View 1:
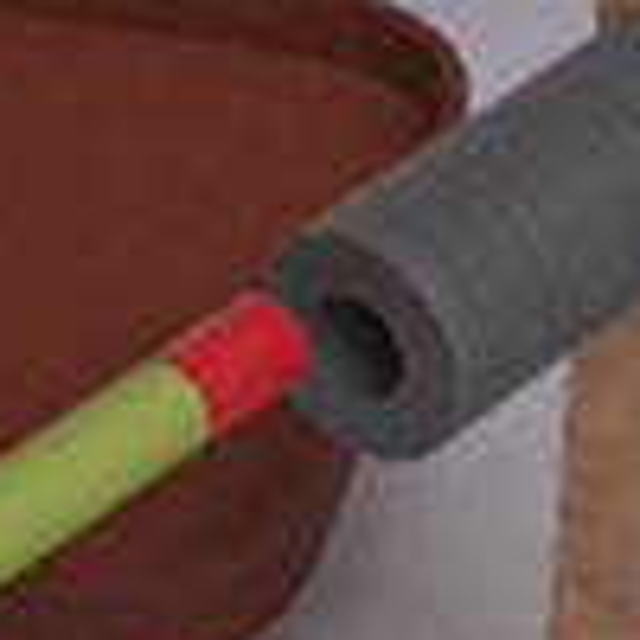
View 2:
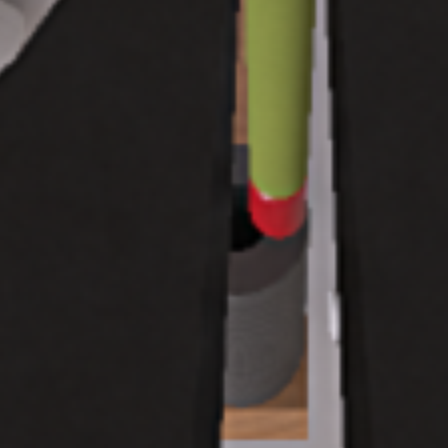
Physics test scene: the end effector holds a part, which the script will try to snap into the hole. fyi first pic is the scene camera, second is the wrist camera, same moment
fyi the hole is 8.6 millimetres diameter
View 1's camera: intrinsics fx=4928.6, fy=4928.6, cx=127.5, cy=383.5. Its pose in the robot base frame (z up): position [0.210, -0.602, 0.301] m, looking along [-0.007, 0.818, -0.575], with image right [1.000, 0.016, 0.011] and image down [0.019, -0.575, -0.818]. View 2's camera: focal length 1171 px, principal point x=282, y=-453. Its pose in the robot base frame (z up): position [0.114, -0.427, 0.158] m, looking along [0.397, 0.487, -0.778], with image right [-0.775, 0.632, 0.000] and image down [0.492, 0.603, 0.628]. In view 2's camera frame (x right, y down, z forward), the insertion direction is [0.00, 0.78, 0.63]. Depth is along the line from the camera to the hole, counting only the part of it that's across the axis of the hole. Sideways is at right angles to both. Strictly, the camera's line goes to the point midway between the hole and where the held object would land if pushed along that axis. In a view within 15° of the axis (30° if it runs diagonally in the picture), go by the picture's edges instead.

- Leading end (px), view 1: x=278, y=333
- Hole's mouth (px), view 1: x=356, y=348
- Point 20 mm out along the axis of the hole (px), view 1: x=185, y=467
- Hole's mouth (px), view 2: x=237, y=217
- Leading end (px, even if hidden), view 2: x=278, y=210
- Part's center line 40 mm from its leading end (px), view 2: x=280, y=56
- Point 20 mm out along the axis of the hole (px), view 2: x=233, y=148
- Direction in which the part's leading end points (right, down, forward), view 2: [-0.01, 0.78, 0.63]
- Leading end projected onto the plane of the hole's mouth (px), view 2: x=278, y=218
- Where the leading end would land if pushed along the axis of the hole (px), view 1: x=299, y=319

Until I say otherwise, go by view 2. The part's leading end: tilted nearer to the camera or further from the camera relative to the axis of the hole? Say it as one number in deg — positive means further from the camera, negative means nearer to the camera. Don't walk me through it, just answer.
0

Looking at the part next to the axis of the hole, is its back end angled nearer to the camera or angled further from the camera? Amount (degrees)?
0°

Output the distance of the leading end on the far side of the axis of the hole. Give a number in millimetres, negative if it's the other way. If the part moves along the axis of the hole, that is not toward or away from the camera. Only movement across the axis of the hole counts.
0
